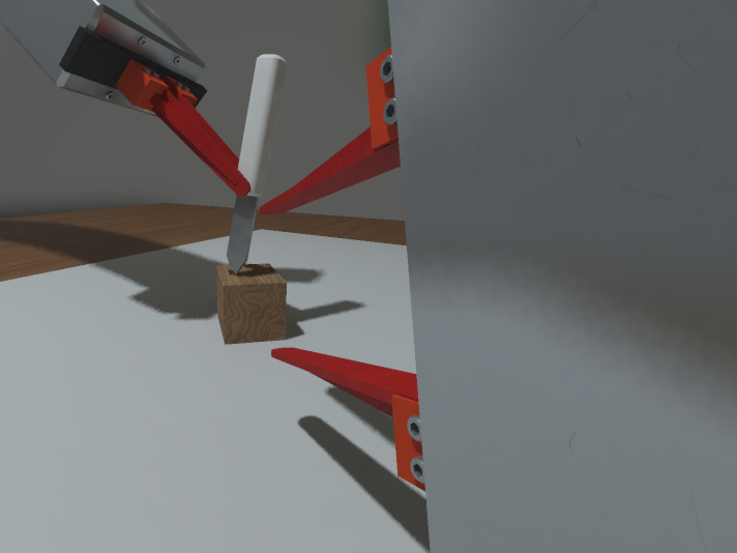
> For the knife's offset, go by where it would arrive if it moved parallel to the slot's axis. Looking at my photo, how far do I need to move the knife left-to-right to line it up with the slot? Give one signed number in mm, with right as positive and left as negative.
-1 mm

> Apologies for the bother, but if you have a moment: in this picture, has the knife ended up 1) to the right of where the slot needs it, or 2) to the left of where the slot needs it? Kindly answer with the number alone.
1

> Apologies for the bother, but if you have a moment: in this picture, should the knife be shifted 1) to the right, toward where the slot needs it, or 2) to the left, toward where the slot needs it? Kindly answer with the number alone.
2

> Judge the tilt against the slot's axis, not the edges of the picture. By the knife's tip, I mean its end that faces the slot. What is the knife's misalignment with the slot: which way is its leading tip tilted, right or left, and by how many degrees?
Left, 11 degrees

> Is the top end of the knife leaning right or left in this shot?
Right.

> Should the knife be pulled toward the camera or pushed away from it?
pushed

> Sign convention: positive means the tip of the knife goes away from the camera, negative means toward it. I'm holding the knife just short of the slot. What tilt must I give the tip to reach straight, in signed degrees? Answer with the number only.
2

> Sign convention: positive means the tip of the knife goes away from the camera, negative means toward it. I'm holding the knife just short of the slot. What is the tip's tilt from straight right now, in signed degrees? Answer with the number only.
-2
